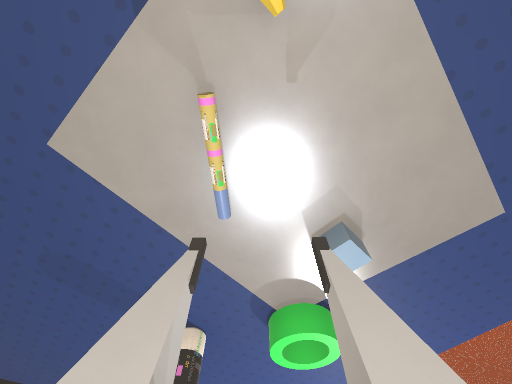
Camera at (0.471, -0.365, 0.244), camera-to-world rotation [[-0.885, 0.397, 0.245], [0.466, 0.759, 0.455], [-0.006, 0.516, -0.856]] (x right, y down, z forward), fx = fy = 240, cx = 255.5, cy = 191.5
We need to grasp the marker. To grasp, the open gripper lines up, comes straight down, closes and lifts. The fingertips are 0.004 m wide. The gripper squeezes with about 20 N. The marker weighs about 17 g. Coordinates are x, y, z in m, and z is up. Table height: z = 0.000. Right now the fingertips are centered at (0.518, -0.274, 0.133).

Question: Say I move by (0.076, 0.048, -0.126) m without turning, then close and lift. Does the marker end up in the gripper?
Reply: No

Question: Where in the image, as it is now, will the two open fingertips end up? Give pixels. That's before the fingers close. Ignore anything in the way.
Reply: (195, 217) and (248, 217)

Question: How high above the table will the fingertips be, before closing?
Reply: 0.007 m

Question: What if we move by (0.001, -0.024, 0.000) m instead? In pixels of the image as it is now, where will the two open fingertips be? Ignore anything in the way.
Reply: (182, 213) and (295, 212)

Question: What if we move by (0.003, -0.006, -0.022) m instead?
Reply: (204, 214) and (298, 213)

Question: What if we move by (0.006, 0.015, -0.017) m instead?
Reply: (215, 241) and (306, 240)

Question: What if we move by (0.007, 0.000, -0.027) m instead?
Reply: (204, 218) and (294, 217)

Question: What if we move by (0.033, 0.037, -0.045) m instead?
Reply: (208, 246) and (282, 246)

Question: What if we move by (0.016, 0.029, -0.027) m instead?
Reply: (216, 248) and (299, 248)

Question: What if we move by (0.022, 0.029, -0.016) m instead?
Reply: (208, 262) and (294, 261)

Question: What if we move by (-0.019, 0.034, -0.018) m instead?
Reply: (258, 245) and (348, 245)
